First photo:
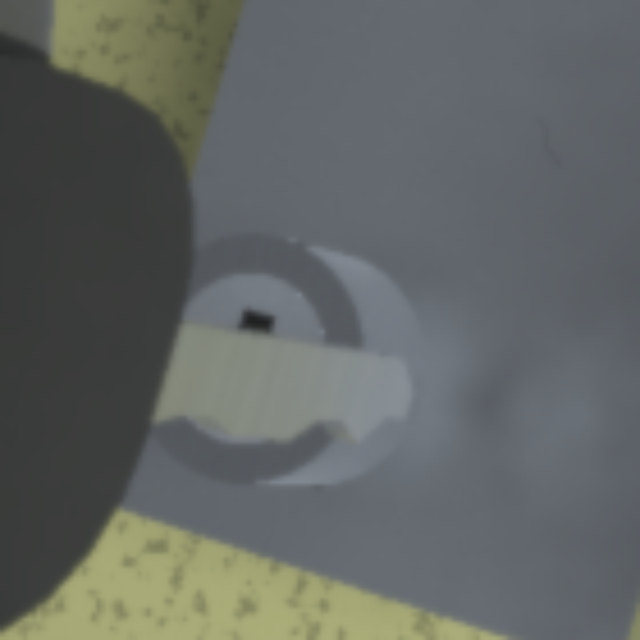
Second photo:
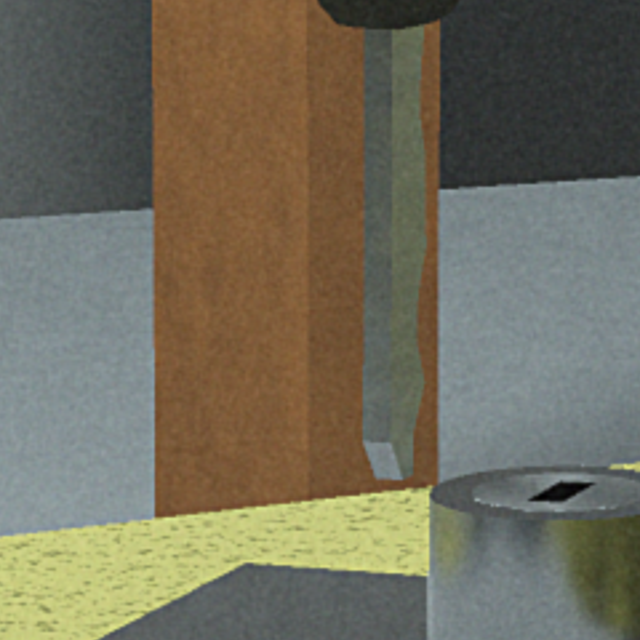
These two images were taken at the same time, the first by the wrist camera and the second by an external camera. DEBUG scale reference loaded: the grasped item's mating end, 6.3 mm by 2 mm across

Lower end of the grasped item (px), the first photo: [396, 401]
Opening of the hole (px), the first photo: [246, 358]
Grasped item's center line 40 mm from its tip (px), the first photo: [41, 362]
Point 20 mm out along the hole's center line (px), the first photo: [78, 334]
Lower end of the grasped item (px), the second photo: [394, 476]
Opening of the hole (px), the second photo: [561, 492]
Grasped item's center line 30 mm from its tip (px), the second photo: [396, 47]
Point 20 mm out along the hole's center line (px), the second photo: [563, 205]
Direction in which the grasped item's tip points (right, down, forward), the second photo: [-0.03, 0.99, 0.11]
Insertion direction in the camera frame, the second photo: [-0.02, 0.99, 0.12]
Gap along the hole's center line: 0 mm
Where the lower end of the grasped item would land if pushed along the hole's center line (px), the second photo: [394, 481]
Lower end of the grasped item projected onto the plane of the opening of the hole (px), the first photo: [399, 401]
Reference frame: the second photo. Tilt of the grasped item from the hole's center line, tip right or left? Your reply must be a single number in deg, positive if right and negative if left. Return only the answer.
0
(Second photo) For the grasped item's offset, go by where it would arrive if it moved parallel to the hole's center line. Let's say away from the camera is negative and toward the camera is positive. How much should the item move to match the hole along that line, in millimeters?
+4 mm
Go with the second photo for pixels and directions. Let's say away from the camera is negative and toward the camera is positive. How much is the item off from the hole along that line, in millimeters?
-4 mm
